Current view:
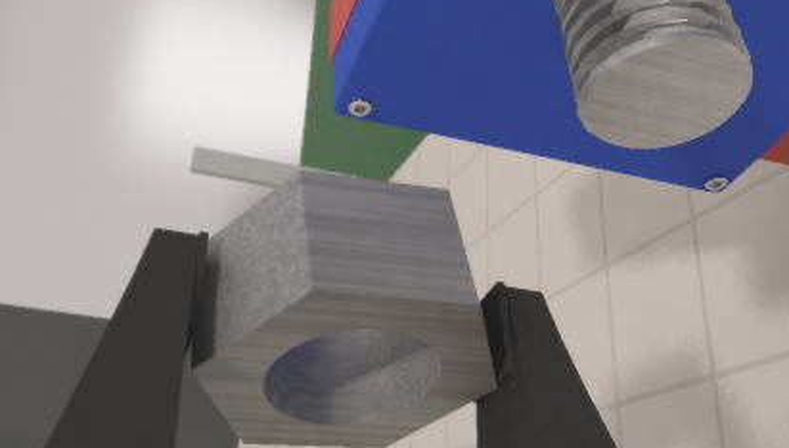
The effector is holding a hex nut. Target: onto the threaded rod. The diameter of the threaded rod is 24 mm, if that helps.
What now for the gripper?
Tilt the hex nut's back end 8 degrees left and 5 degrees away from the camera, pivoting on its leading end. Move the hex nut 49.9 mm right and 17.1 mm toward the camera. Then slide it straight on.
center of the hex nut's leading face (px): (337, 262)
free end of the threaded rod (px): (665, 99)
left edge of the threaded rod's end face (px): (584, 109)
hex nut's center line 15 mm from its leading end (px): (348, 346)
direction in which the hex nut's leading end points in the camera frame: [-0.12, -0.70, 0.71]
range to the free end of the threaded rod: 12.5 cm
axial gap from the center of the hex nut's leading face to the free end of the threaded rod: 9.8 mm
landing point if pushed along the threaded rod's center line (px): (337, 210)
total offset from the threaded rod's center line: 52.7 mm
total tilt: 9 degrees
